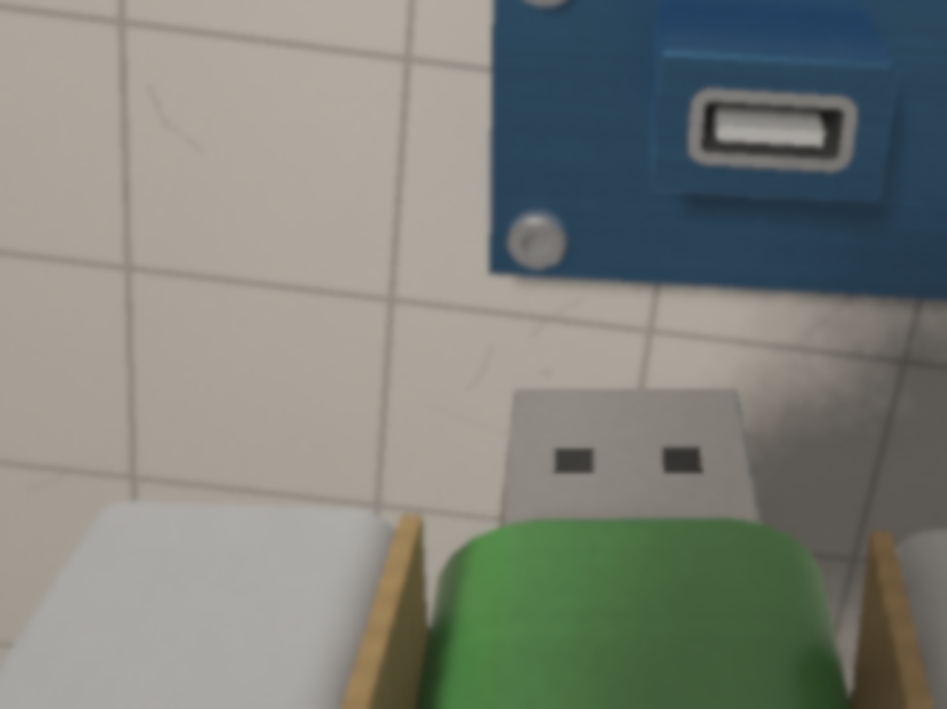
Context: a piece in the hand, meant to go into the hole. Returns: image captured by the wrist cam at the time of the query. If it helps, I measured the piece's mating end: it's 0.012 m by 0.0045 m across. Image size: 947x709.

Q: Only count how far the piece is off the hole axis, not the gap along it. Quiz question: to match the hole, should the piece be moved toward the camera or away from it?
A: Away from it
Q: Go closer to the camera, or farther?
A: Farther.
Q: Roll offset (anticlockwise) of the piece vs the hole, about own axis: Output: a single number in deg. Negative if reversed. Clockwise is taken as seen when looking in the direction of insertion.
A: +2
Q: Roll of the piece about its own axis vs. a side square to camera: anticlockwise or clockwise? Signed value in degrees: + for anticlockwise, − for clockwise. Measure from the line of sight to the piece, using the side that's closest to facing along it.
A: -2
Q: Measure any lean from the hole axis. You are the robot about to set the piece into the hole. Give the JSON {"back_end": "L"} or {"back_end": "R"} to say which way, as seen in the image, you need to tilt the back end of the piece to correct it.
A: {"back_end": "L"}
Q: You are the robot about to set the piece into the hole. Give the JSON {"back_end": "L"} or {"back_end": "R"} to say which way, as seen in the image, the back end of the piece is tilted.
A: {"back_end": "R"}
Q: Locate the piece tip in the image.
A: x=625, y=419
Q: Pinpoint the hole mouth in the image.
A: x=772, y=130
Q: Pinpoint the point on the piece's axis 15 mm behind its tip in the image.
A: x=631, y=660
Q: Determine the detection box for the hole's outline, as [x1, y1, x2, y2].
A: [699, 100, 845, 160]
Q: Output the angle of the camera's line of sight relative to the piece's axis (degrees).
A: 39°
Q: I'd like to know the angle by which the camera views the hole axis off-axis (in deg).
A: 26°
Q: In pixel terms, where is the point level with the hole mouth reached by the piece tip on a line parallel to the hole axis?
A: x=639, y=102
